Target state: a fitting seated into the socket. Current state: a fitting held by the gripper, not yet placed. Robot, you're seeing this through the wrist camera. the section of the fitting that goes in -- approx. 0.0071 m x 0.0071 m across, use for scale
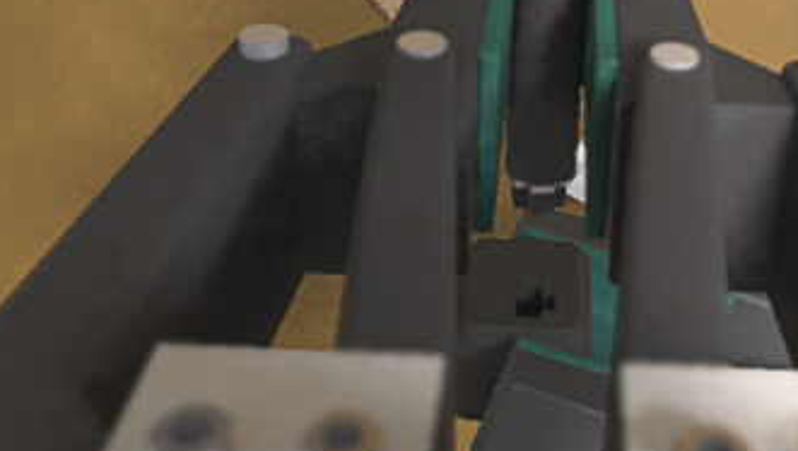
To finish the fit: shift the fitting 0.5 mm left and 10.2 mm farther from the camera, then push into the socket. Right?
Not yet. Tilt the fitting's back end 6 deg closer to the camera, pivoting on its tip. Turn it 10 deg clockwise, as seen from its back end. Then make that move, and guide it straight in.
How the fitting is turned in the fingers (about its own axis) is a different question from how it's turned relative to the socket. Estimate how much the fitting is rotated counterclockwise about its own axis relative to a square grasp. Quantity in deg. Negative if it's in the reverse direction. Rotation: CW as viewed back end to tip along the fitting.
+10
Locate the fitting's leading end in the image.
(537, 202)
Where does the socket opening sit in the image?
(528, 300)
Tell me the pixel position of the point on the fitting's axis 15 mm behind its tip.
(544, 99)
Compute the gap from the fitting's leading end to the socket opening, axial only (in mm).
23.8
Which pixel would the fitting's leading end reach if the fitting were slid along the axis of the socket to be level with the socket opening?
(530, 345)
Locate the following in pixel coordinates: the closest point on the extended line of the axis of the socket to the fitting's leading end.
(535, 164)
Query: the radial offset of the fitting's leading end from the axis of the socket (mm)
10.3
